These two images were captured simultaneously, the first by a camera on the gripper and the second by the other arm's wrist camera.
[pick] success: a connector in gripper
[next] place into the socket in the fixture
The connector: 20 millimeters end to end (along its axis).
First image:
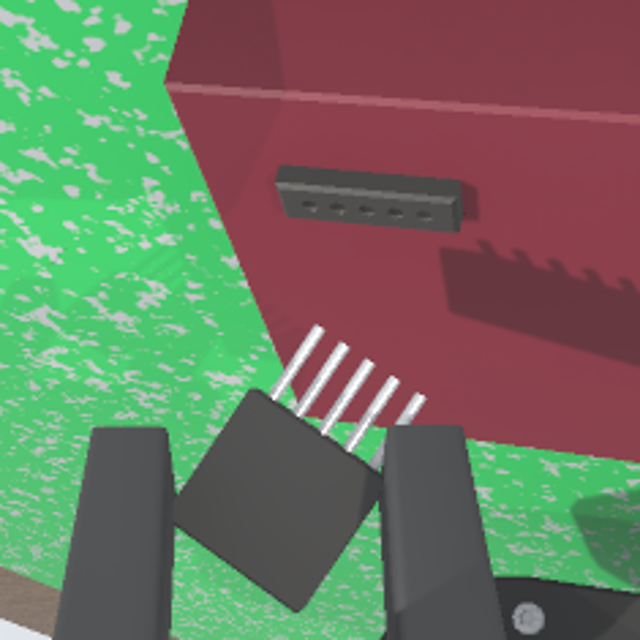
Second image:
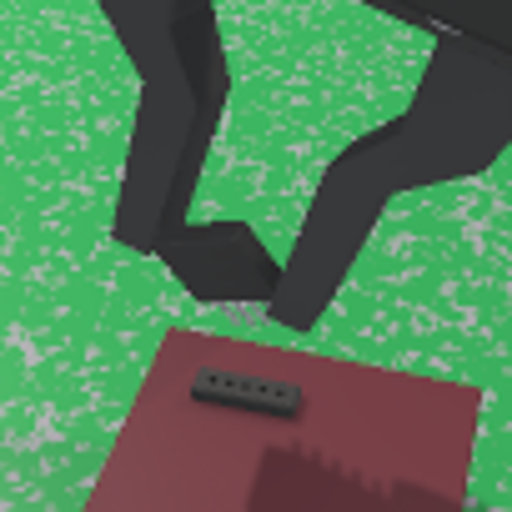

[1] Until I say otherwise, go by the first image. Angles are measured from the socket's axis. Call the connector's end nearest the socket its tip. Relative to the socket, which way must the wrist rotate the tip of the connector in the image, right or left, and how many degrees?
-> Left, 22 degrees
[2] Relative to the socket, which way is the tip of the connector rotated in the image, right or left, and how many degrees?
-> Right, 22 degrees
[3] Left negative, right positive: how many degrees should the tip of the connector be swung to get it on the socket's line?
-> -22°
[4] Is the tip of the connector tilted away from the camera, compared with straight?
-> No
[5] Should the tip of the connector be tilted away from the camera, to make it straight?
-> Yes
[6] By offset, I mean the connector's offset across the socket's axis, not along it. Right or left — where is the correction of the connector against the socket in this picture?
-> Left
